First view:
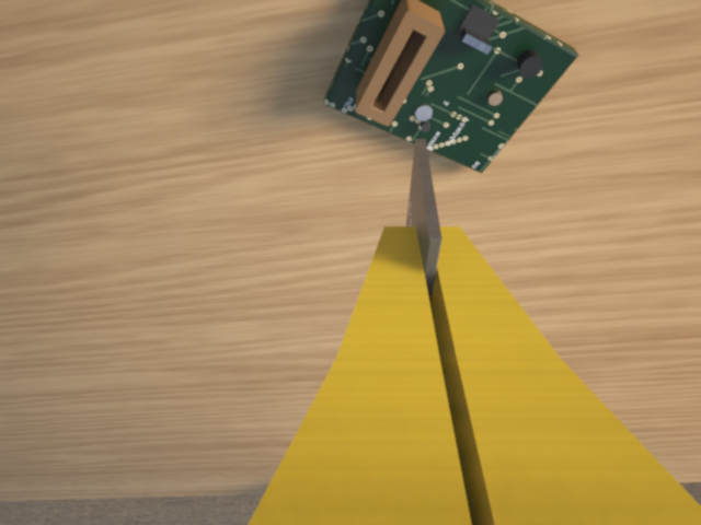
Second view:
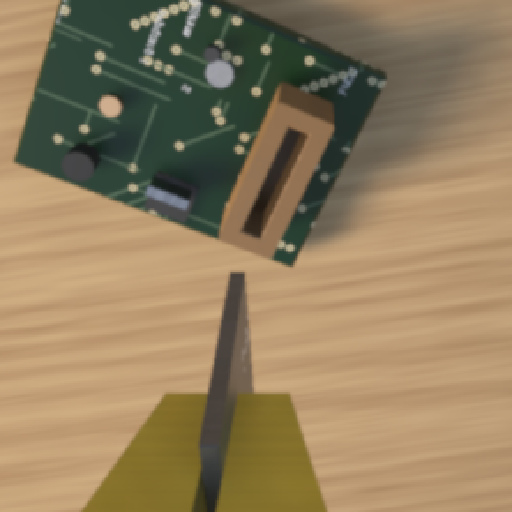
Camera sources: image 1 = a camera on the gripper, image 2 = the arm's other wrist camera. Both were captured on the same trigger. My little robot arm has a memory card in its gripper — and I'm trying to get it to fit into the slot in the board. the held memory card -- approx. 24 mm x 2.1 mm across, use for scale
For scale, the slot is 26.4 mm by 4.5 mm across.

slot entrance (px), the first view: x=397, y=73
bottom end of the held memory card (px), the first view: x=414, y=185
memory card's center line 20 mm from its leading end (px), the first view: x=421, y=244
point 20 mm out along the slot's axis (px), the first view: x=400, y=106
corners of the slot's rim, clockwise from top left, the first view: x=412, y=30, x=426, y=37, x=383, y=112, x=371, y=106
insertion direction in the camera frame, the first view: [0.03, -0.73, 0.69]
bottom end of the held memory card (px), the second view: x=243, y=340
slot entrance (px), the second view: x=274, y=184
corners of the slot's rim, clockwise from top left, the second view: x=289, y=126, x=309, y=135, x=260, y=238, x=241, y=231
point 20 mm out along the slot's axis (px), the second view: x=268, y=229
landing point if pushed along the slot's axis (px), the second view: x=266, y=182
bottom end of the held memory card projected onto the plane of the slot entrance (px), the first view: x=402, y=75

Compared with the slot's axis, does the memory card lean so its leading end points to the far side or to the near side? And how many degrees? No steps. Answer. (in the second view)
1.9 deg to the near side

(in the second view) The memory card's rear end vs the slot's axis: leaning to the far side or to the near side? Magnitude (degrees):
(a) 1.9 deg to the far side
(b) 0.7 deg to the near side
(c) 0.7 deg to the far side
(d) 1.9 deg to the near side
a

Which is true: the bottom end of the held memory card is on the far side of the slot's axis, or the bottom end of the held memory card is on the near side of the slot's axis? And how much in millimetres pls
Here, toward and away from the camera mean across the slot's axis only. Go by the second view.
0.4 mm to the near side

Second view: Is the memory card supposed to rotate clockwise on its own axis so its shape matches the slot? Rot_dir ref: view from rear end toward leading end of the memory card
yes

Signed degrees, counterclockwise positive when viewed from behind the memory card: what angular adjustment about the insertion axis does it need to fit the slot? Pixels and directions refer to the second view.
-25.0

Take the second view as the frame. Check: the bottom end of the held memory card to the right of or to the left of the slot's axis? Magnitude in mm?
1.8 mm left

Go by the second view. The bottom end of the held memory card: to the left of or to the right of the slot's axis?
left
